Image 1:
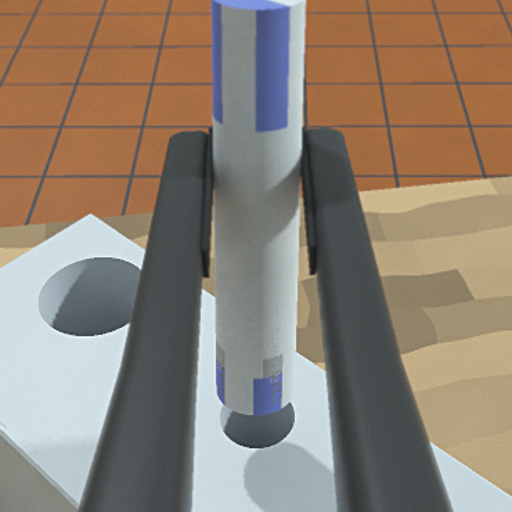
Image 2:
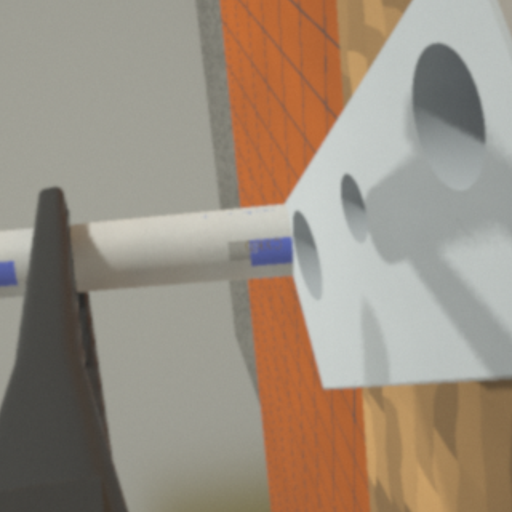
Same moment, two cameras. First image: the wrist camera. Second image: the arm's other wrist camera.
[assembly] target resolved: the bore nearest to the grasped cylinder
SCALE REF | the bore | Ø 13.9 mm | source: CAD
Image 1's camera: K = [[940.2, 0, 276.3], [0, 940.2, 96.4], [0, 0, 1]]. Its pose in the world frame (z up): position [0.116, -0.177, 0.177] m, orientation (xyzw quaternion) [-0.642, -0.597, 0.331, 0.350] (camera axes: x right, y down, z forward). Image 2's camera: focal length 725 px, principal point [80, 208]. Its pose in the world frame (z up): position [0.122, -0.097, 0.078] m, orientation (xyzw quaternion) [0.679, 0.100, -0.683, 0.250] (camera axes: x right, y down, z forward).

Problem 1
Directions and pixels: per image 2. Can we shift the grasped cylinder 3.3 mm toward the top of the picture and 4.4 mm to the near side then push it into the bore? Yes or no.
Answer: No. That move goes the wrong way. Swing the grasped cylinder's back end 7° toward the bottom of the picture and 7° to the near side, pivoting on its leading end. Move the grasped cylinder 3.3 mm toward the top of the picture and 4.4 mm to the far side. Then guide it straight in.
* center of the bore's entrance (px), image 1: [257, 416]
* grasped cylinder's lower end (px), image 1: [255, 387]
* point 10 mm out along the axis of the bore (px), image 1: [256, 379]
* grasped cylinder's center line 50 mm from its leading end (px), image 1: [257, 121]
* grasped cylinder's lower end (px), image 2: [288, 239]
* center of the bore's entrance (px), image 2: [353, 208]
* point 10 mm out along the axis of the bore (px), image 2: [301, 219]
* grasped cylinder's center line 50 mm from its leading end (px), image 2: [30, 262]
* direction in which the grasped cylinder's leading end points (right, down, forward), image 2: [0.98, -0.10, -0.18]
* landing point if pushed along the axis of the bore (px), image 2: [364, 224]
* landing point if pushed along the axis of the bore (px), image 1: [256, 441]
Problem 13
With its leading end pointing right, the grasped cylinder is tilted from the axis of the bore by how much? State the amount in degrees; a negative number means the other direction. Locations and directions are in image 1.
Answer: -2
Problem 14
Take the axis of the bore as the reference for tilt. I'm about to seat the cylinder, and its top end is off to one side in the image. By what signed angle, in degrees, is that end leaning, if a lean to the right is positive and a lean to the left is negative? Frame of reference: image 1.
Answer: 2°
